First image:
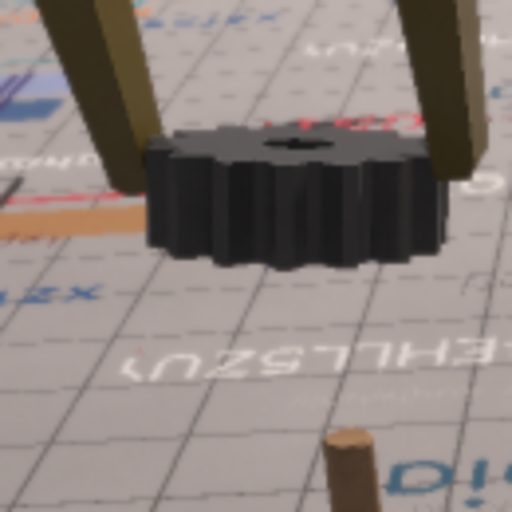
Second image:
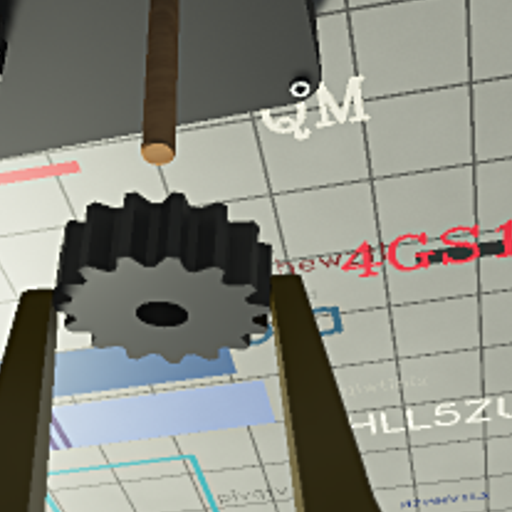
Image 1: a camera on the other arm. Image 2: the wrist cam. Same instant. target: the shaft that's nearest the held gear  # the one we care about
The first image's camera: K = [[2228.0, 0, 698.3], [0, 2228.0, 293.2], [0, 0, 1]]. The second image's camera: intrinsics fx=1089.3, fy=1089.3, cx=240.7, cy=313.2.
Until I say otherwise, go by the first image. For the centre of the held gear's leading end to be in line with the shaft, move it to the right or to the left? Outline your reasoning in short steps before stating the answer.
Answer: Leading end at (298, 242), shaft at (347, 437)
Gap along the axis ≈ 25.7 mm
Pushed straight on, it lands at (323, 443)
Its miss has a component of 24.1 px to the left
Scale that way ≈ 8.43 px/mm
Offset = 24.1 / 8.43 = 2.9 mm
Final answer: Right
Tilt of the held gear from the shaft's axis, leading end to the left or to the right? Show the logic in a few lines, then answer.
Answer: Leading end at (298, 242)
10 mm back along its center line: (298, 156)
If it were straight, that would be at (287, 160)
The difference has a component of 11.1 px to the right
At about 8.85 px/mm, that's 11.1 / 8.85 = 1.3 mm
Its tail end leans asin(1.3 / 10) = 7° that way, so its leading end points to the left
Final answer: Left
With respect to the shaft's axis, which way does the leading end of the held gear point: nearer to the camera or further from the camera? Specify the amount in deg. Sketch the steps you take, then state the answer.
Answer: Leading end at (298, 242)
10 mm back along its center line: (298, 156)
If it were straight, that would be at (287, 160)
The difference has a component of 3.7 px further from the camera
At about 2.55 px/mm, that's 3.7 / 2.55 = 1.5 mm
Its tail end leans asin(1.5 / 10) = 9° that way, so its leading end points nearer to the camera
Final answer: Nearer, 9°
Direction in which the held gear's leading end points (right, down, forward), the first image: [-0.04, 0.98, 0.20]
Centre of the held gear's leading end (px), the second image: (167, 252)
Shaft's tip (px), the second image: (158, 154)
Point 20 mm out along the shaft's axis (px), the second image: (154, 235)
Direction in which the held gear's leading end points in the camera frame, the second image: [0.04, -0.87, 0.48]
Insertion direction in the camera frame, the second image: [-0.02, -0.77, 0.64]
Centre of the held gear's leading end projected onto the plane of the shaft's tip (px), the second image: (170, 146)
